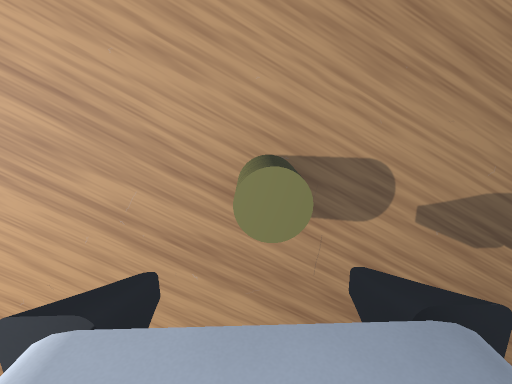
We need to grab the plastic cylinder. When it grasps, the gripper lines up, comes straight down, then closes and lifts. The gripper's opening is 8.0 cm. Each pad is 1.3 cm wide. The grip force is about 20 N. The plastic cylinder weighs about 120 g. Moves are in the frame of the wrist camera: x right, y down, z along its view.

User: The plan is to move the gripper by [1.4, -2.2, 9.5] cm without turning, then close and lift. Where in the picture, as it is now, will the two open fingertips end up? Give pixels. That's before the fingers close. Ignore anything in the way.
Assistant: [221, 215] and [325, 212]

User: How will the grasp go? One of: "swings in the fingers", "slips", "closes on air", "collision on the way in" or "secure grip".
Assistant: secure grip
